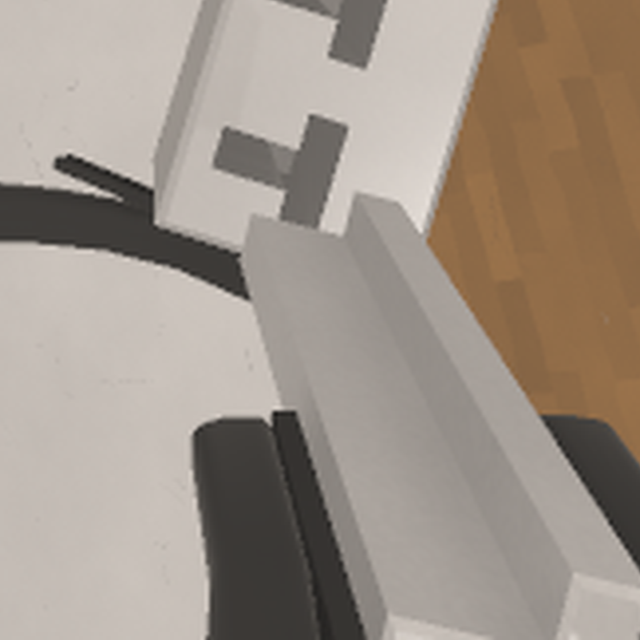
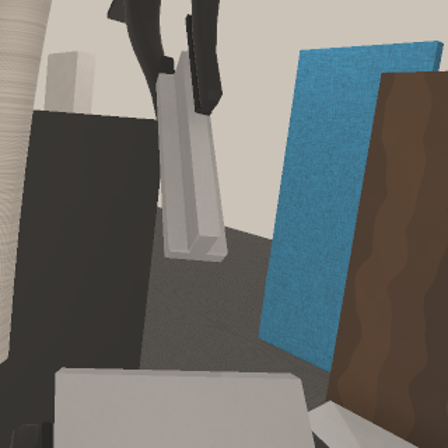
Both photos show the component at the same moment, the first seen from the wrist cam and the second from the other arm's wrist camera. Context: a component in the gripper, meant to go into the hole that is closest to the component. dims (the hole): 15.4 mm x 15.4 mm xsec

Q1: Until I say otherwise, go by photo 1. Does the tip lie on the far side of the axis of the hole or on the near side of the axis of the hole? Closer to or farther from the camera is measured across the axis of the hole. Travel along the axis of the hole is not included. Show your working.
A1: Photo 1: tip at (312, 251), hole at (274, 165)
Photo 2: tip at (201, 248), hole at (217, 378)
Let g be the gap along the axis, d the offset away from photo 1's camera, and s the offset to the right in photo 1
s ≈ 0.8 mm
In photo 1 it looks 9.5 mm out along the axis: 0.27 g + 0.96 d - 0.01 s = 9.5
In photo 2 it looks 29.9 mm out along the axis: 0.99 g - 0.09 d - 0.07 s = 29.9
Solving: g = 30.4 mm, d = 1.4 mm
=> Far side

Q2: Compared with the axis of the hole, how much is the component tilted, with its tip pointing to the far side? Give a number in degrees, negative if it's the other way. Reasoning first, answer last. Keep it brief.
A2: If it were straight, the component would be seen about 19° from end-on
It's seen about 24° from end-on
Its rear end leans 24 - 19 = 5° to the far side, so its tip points to the near side
=> -5

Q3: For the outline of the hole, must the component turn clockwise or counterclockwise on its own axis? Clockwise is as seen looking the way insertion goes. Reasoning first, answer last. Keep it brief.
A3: Across its tip, its midline runs from (249, 235) to (376, 267)
Matched to the hole, that would run from (250, 232) to (375, 270)
So it's rolled about 3° counterclockwise
=> Clockwise
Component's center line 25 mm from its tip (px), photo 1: (362, 367)
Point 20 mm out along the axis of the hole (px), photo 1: (291, 212)
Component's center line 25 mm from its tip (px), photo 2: (193, 166)
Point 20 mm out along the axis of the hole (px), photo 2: (205, 287)
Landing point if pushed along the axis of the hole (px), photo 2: (218, 379)
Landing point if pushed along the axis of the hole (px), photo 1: (283, 173)

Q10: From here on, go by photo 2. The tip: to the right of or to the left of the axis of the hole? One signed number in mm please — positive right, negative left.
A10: 0.2
